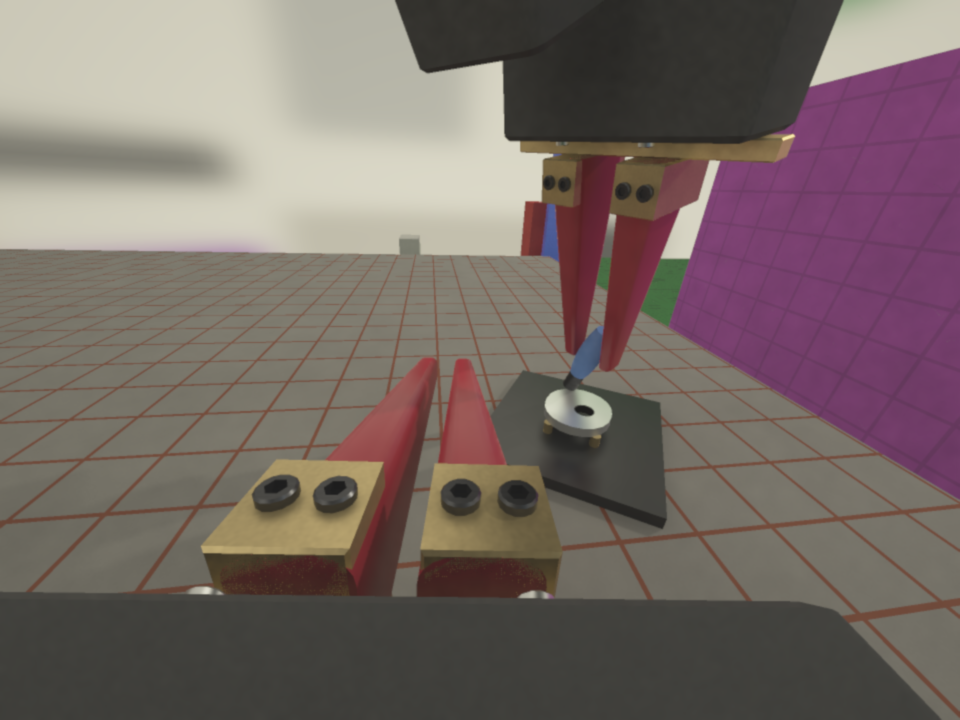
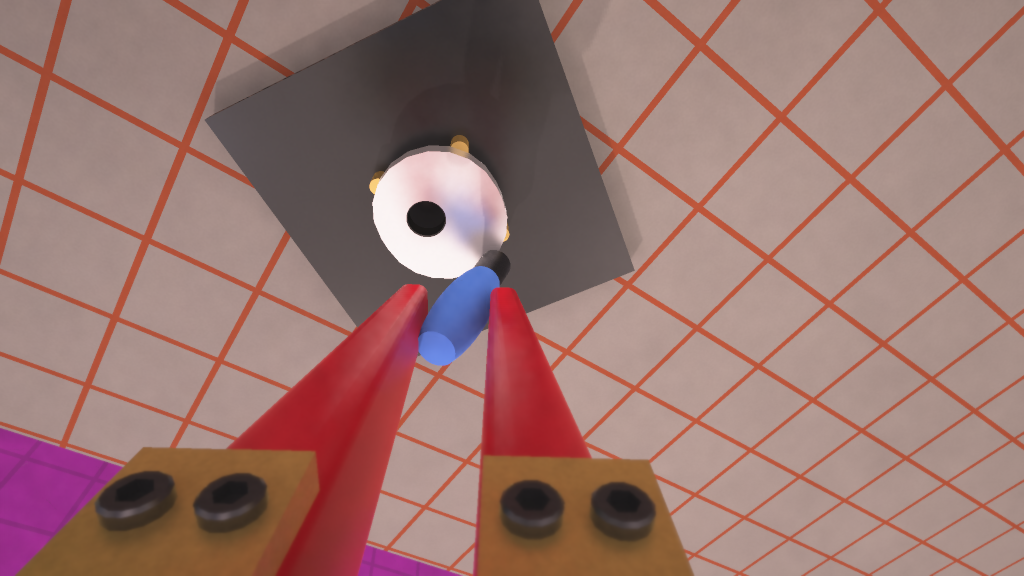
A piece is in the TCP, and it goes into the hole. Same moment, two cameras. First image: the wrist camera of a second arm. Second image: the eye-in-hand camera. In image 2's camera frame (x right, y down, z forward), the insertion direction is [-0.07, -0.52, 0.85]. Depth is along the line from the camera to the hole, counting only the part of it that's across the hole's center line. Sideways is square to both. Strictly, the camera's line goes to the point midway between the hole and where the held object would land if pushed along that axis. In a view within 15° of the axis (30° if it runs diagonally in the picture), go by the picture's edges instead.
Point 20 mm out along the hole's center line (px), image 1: (591, 379)
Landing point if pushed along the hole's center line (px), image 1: (569, 387)
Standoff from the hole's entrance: 1.7 mm
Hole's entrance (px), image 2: (426, 219)
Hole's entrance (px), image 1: (584, 410)
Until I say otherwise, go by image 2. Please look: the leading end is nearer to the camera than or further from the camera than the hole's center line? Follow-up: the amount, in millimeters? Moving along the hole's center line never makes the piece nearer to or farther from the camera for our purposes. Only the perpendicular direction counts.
Further, 12.6 mm
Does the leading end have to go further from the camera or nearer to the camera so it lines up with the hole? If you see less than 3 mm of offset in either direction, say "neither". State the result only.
Nearer
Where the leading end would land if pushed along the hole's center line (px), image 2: (495, 260)
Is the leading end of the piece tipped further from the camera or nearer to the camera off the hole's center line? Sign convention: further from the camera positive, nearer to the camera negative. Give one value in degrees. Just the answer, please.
0
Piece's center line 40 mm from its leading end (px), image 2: (442, 339)
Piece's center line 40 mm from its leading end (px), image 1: (601, 337)
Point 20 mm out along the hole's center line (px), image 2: (421, 252)
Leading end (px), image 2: (496, 263)
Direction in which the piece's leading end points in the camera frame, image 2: [0.28, -0.48, 0.83]
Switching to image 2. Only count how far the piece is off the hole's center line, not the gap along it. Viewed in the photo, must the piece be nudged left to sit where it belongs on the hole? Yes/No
Yes
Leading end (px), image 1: (569, 385)
